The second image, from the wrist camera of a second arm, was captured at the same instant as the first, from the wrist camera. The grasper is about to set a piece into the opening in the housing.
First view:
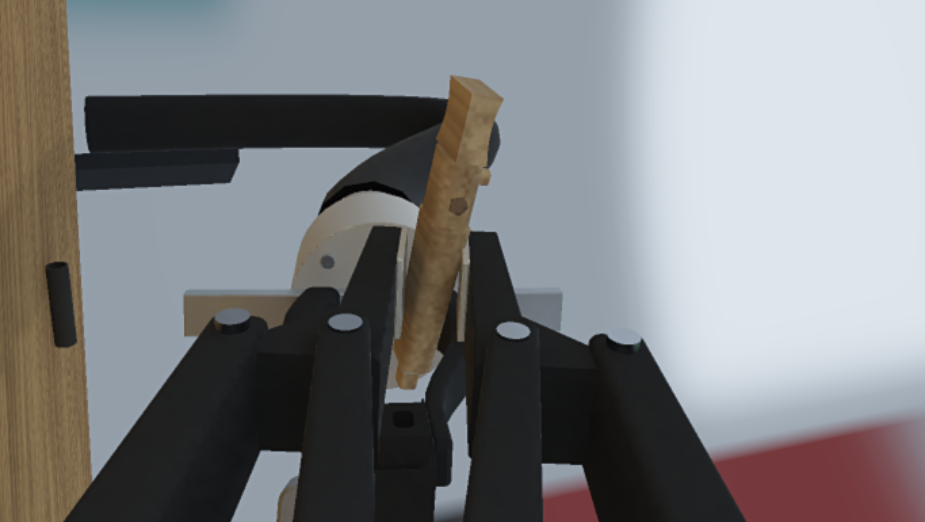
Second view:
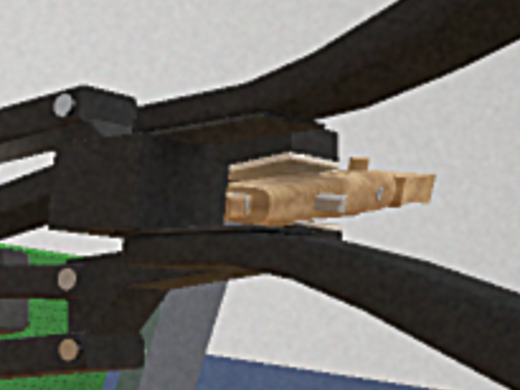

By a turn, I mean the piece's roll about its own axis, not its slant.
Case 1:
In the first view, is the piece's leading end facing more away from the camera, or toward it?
away

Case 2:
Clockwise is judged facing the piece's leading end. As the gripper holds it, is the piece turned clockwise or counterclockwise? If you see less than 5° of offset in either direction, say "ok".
clockwise

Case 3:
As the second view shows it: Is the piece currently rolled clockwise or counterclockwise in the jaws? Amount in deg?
17° clockwise

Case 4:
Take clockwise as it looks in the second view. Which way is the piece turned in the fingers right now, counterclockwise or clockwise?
clockwise

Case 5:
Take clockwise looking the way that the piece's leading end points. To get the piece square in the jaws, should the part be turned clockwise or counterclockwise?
clockwise
